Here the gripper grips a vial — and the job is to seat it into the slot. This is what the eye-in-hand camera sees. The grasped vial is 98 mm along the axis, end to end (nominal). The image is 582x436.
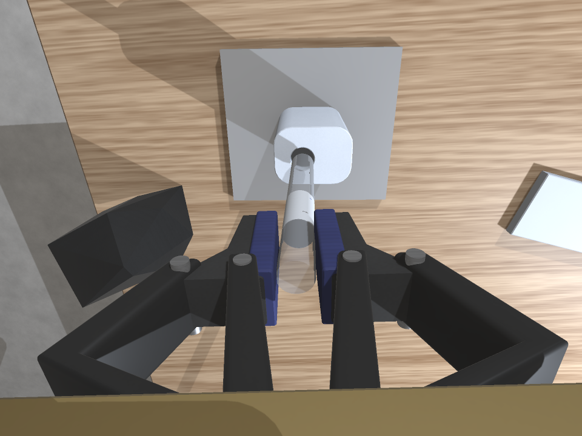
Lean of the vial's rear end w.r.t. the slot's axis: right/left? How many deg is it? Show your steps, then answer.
Tip at (302, 163)
50 mm back along its center line: (300, 204)
If it were straight, that would be at (304, 204)
The difference has a component of 3.9 px left
At about 2.57 px/mm, that's 3.9 / 2.57 = 1.5 mm
Its rear end leans asin(1.5 / 50) = 2° that way, so its tip points right
Final answer: left, 2°

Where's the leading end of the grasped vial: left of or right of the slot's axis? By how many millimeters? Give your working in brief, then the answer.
Tip at (302, 163), slot at (302, 159)
Gap along the axis ≈ 4.1 mm
Pushed straight in, it lands at (302, 160)
Its miss has a component of 0.1 px right
Scale that way ≈ 1.92 px/mm
Offset = 0.1 / 1.92 = 0.1 mm
Final answer: right, 0.1 mm
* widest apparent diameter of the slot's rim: 24 px
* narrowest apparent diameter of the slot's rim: 22 px
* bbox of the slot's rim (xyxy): [290, 147, 314, 170]
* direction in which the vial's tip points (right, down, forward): [0.05, -0.45, 0.89]
